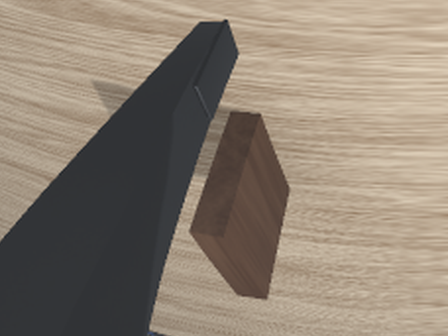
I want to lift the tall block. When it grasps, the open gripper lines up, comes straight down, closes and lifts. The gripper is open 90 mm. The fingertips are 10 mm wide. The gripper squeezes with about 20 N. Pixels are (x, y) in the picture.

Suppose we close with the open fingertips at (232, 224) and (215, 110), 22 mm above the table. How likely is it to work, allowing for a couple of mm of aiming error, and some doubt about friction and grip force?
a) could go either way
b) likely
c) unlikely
c
